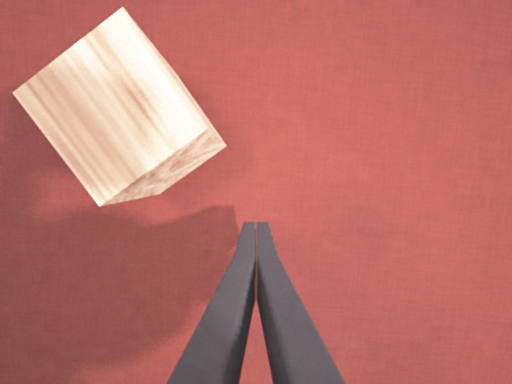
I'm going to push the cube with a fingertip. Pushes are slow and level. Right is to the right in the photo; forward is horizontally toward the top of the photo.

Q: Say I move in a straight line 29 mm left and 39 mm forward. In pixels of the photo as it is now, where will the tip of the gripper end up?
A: (180, 142)

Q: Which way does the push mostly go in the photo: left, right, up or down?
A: up

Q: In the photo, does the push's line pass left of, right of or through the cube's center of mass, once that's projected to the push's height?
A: Right of it

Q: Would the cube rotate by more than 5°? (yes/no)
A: yes

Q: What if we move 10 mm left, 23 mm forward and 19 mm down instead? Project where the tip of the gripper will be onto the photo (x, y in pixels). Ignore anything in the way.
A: (234, 182)

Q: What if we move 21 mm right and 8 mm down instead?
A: (304, 235)

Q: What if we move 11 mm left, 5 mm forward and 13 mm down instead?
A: (232, 223)

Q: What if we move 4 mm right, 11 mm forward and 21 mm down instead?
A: (264, 206)

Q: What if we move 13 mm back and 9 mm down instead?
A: (256, 264)

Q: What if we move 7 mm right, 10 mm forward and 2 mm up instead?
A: (274, 217)
